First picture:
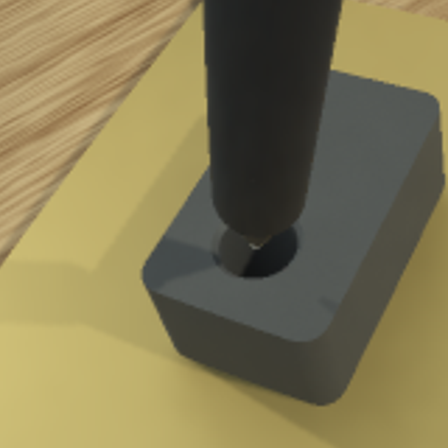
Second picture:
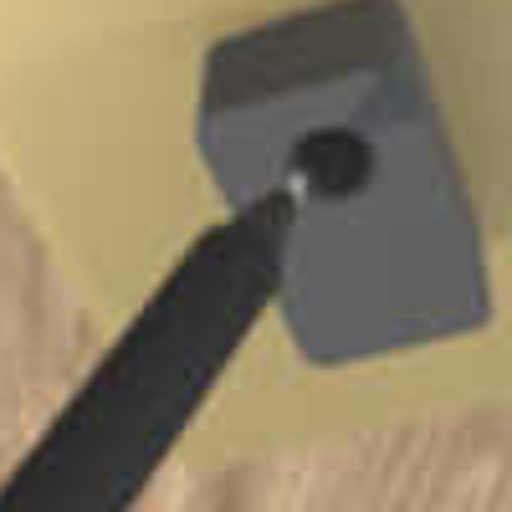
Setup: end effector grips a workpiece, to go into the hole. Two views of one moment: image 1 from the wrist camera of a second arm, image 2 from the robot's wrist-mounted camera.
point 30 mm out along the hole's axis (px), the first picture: [221, 122]
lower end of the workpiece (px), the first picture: [255, 245]
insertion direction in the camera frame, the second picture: [0.00, -0.56, 0.83]
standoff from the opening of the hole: 6.7 mm
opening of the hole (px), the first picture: [257, 241]
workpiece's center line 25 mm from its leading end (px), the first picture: [259, 189]

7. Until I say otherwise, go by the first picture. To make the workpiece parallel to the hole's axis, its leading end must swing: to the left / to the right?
right
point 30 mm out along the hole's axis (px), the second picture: [335, 296]

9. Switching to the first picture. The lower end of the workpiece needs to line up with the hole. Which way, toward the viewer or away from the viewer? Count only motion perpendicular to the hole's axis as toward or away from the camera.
away

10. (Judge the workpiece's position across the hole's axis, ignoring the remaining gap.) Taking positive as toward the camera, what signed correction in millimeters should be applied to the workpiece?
-6.0 mm
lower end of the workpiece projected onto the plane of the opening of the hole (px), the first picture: [263, 269]
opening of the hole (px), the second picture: [332, 167]
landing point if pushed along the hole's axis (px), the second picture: [300, 150]
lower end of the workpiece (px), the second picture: [300, 177]

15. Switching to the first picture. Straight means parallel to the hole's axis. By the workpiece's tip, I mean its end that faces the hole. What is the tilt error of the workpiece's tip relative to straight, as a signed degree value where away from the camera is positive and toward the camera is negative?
+20°

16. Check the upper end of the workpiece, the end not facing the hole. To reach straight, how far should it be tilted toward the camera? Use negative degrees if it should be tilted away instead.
-20°
